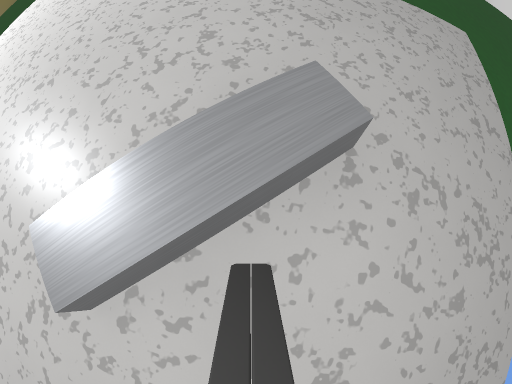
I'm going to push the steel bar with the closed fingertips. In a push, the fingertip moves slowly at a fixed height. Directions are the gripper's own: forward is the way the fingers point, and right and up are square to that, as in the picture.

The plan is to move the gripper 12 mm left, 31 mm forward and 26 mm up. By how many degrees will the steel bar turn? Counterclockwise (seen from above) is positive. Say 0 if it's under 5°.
16

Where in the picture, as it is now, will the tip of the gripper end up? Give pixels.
[220, 156]

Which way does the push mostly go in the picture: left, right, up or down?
up
